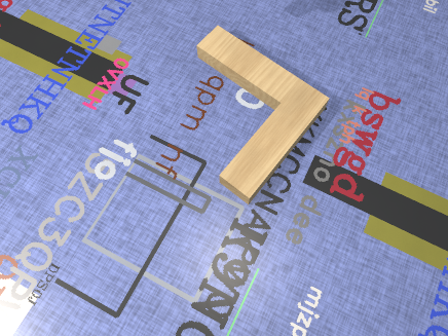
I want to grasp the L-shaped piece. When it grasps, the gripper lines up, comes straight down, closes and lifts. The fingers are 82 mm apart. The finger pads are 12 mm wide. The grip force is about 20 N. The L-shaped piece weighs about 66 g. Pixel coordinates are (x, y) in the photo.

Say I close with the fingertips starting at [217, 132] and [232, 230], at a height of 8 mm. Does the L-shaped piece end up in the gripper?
No.
